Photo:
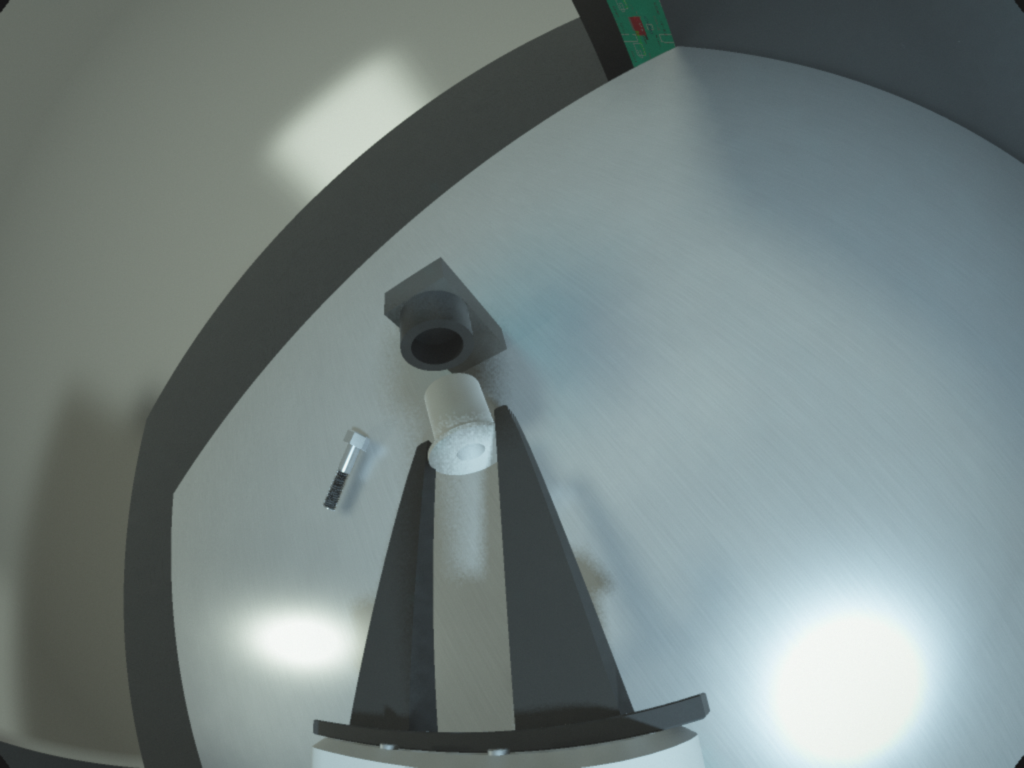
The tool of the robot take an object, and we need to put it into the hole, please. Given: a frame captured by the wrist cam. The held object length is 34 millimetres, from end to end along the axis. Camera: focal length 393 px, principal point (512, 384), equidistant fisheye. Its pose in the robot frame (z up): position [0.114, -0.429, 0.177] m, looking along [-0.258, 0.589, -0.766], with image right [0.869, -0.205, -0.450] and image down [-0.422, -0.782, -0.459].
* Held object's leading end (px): (452, 393)
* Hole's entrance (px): (437, 347)
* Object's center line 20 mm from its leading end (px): (462, 426)
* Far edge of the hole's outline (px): (439, 364)
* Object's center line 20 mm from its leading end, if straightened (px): (457, 429)
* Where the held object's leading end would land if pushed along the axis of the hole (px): (446, 349)

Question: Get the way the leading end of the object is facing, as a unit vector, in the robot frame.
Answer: [-0.14, 0.99, 0.00]

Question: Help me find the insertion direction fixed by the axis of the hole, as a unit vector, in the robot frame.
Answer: [0.00, 1.00, 0.00]

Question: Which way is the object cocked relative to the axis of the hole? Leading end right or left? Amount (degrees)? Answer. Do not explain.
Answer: 7° left

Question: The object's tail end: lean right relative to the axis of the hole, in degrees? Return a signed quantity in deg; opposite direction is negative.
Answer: 7

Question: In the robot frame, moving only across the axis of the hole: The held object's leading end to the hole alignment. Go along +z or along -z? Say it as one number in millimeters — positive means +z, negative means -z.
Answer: 4.6

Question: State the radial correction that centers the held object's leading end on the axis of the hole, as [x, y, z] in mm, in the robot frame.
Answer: [-2.4, 0.0, 4.6]

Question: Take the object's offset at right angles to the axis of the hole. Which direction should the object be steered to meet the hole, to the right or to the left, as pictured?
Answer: It should be steered to the left.

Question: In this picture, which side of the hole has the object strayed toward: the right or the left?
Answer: It has strayed toward the right.

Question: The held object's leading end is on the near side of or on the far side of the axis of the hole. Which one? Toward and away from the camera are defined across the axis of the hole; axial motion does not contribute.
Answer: Far side

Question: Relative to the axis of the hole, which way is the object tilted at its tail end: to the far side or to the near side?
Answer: Near side

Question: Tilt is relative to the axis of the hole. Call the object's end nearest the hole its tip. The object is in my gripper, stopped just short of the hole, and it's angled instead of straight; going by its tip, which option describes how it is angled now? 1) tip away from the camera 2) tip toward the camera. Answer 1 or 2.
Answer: 1
